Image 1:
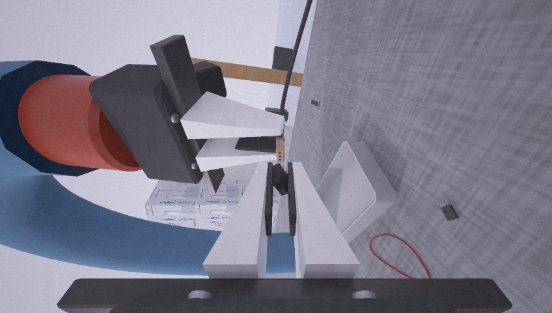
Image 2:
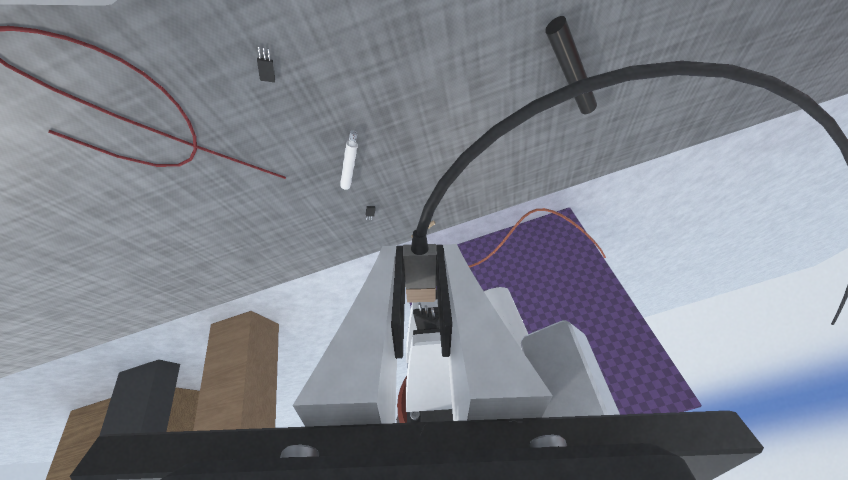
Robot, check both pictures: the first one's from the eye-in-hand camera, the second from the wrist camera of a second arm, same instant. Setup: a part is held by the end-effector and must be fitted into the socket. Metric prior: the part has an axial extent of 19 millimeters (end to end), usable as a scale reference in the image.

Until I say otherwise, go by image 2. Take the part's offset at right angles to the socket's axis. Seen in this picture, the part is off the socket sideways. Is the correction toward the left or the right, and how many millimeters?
Toward the left, 1.6 mm

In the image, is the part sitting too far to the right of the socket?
Yes

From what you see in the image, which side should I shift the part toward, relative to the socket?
The left

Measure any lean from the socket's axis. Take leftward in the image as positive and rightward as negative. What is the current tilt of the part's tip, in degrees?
6°
